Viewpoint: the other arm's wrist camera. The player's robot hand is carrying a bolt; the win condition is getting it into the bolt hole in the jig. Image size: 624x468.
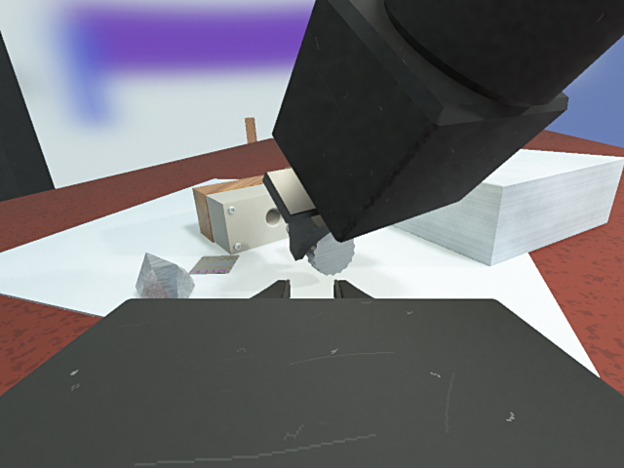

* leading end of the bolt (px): (293, 227)
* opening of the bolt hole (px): (274, 217)
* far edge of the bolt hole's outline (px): (280, 220)
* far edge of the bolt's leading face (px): (299, 230)
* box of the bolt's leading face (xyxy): [285, 219, 300, 235]
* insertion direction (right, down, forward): [-0.58, -0.26, 0.77]
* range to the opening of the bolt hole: 25.4 cm
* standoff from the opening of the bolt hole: 27.5 mm
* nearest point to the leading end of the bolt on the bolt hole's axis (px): (293, 226)
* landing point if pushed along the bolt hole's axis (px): (274, 218)
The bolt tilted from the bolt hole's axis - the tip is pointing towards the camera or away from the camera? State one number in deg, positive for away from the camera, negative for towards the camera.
5.5
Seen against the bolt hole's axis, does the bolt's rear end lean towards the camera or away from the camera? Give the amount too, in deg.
towards, 5.5°
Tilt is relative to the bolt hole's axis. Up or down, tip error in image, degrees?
Up 3.3°
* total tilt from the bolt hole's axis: 6.4°
